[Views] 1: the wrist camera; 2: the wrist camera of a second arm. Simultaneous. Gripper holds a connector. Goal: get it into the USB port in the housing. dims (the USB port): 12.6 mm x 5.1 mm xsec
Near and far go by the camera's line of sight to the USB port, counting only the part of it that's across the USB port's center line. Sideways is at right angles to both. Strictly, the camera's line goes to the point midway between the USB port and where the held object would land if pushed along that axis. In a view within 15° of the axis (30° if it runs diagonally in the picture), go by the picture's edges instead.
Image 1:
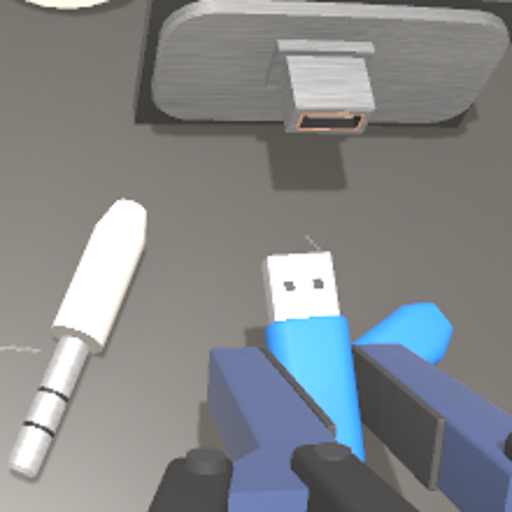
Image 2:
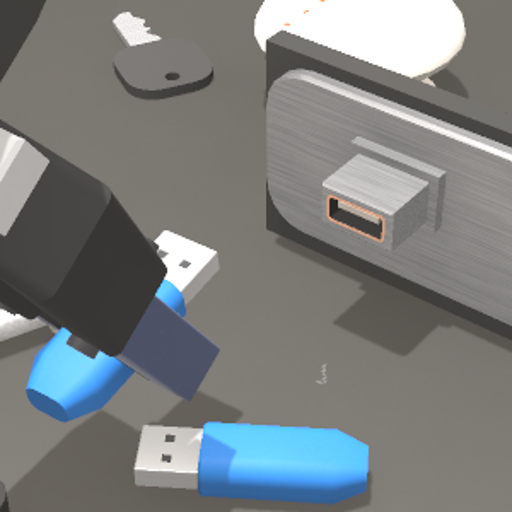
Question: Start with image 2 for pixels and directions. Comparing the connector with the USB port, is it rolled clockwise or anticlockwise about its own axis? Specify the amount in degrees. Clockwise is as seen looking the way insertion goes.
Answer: clockwise, 1°

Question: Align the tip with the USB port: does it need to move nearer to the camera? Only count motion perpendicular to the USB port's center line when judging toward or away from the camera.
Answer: yes

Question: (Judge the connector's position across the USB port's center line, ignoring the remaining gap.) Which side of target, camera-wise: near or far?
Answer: Far.

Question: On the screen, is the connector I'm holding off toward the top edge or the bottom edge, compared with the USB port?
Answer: top

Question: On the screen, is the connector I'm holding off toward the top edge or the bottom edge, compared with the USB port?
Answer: top

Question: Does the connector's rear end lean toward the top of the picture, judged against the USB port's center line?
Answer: no

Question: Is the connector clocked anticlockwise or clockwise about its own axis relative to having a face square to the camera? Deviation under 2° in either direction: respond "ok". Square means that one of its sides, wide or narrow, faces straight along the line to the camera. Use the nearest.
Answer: anticlockwise

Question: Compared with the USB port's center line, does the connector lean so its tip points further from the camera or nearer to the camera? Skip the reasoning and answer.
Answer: nearer

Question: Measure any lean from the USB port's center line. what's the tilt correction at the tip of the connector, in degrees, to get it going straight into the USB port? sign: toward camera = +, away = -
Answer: -5°
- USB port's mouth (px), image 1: (330, 121)
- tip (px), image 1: (295, 257)
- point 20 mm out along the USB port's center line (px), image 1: (346, 208)
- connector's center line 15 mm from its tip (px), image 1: (307, 339)
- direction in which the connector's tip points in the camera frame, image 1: [-0.06, -0.94, 0.33]
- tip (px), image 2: (192, 248)
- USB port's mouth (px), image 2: (355, 218)
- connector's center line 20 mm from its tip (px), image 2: (127, 318)
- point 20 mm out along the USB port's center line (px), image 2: (295, 268)
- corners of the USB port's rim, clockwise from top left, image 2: (329, 196), (382, 219), (381, 240), (329, 217)
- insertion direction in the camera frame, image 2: [0.62, -0.54, 0.57]
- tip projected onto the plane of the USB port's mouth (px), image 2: (299, 166)
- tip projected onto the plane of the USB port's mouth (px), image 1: (272, 102)
